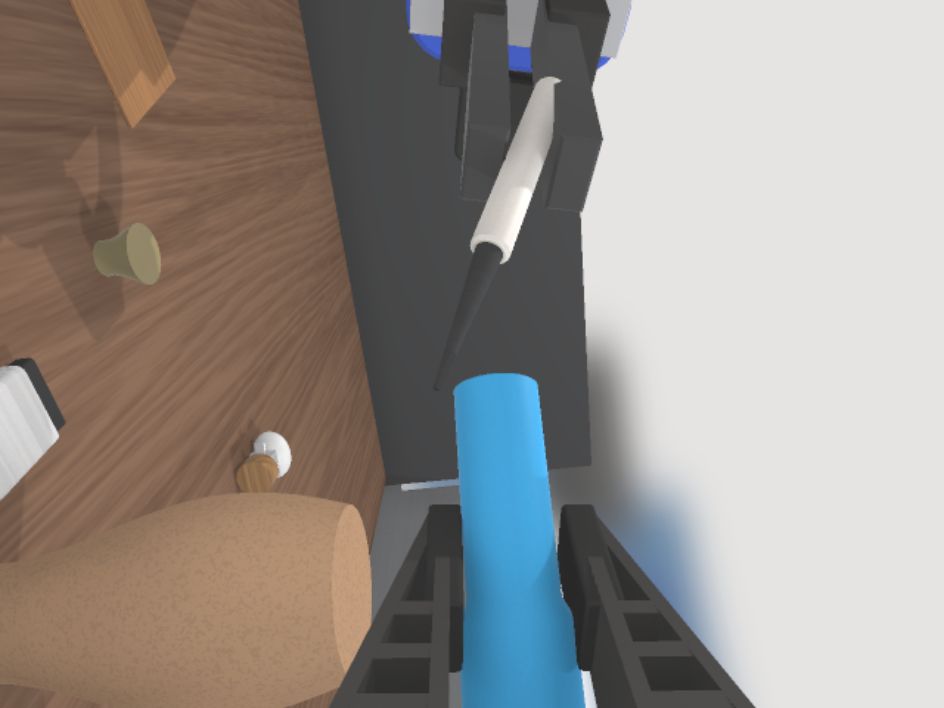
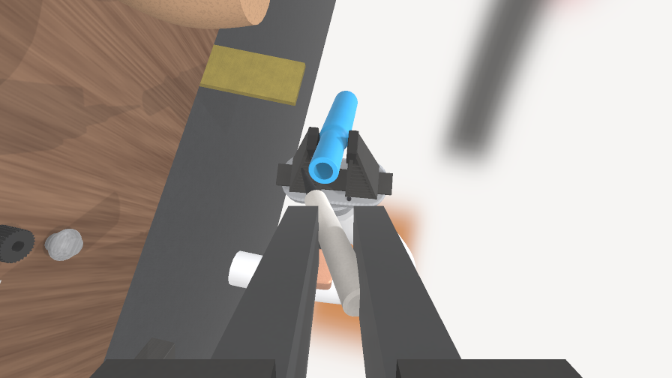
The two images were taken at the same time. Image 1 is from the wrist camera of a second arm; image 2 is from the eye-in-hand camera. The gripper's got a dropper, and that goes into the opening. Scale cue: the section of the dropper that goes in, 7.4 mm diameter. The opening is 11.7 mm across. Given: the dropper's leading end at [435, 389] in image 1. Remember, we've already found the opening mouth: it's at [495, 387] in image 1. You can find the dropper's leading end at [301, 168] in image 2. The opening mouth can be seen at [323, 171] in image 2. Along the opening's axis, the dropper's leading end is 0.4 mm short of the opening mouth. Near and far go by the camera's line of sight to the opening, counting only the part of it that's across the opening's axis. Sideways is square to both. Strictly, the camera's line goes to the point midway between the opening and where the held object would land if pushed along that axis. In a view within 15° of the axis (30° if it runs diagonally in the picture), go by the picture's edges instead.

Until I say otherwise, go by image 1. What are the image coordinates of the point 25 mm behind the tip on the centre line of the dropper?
[469, 301]
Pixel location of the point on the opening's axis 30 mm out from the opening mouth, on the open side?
[484, 268]
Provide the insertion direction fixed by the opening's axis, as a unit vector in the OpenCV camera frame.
[0.07, 0.92, -0.39]
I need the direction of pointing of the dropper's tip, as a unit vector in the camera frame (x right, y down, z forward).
[-0.29, 0.80, -0.52]
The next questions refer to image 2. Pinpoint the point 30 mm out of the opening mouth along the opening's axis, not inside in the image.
[313, 199]
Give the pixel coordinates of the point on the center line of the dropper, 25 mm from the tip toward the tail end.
[309, 185]
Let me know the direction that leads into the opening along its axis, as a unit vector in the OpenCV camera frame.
[0.13, -0.54, 0.83]
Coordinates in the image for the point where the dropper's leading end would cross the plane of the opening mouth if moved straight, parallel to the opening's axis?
[302, 168]
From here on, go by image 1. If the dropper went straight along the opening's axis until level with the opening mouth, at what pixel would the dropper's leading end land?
[436, 390]
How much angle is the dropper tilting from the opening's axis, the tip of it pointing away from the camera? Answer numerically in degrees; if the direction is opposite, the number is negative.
-11
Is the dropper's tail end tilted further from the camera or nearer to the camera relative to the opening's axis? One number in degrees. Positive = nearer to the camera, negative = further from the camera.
-11
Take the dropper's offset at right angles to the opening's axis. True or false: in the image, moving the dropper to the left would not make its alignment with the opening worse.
False
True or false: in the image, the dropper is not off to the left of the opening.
False
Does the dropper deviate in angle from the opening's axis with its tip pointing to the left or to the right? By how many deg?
21° left
